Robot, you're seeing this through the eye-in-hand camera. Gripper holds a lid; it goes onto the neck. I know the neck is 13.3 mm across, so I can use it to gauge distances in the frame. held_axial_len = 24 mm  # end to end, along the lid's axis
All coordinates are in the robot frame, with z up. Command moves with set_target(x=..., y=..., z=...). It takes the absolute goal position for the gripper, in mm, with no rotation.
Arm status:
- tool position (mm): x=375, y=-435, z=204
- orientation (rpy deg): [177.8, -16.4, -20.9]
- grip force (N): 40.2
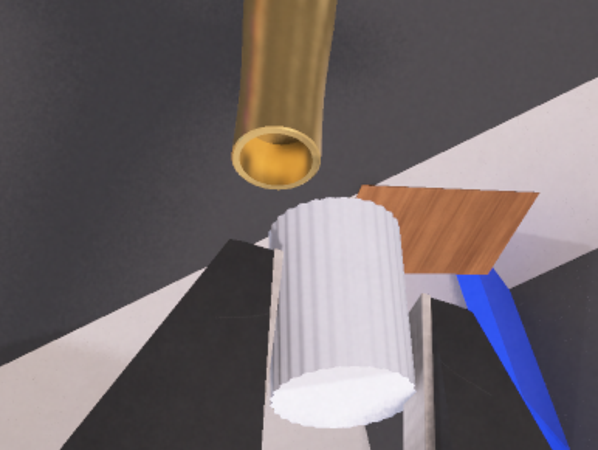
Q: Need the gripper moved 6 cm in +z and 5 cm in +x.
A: set_target(x=425, y=-435, z=264)
